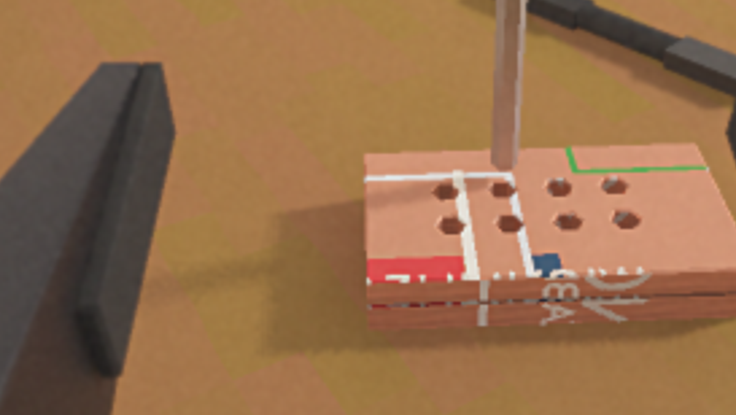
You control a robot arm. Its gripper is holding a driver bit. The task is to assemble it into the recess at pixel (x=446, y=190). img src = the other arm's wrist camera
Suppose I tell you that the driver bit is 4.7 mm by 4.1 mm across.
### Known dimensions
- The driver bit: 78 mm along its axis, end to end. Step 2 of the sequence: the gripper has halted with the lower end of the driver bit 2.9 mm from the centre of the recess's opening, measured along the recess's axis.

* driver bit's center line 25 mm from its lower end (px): [509, 40]
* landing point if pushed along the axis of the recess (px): [503, 177]
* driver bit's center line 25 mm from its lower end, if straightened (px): [511, 40]
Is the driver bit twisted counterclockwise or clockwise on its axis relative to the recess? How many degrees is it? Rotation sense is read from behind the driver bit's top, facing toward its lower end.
Can't tell exactly from this view: probably between 29 deg clockwise and 8 deg counterclockwise. I'd look again from closer, or from another side.
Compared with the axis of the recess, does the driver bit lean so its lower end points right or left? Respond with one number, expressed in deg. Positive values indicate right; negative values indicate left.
1
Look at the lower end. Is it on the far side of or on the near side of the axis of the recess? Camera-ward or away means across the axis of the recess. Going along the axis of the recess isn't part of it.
far side
